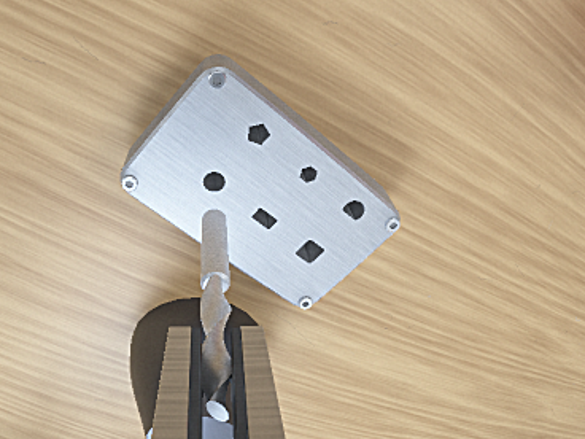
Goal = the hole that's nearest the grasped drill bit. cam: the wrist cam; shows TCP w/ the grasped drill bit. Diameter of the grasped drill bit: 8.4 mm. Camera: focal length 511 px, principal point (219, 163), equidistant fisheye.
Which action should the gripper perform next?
It's lined up and straight, so guide it straight in.
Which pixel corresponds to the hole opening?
(214, 181)
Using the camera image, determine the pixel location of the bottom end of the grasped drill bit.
(214, 218)
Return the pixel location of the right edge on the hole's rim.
(225, 181)
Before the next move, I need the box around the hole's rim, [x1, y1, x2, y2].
[202, 171, 225, 191]
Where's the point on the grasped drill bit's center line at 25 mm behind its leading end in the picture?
(214, 261)
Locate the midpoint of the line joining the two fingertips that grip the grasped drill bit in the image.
(216, 355)
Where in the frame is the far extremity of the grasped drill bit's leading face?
(214, 226)
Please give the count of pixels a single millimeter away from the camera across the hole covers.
2.3
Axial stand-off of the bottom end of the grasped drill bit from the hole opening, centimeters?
2.76 cm
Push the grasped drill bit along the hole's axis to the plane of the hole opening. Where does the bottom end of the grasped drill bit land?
(214, 181)
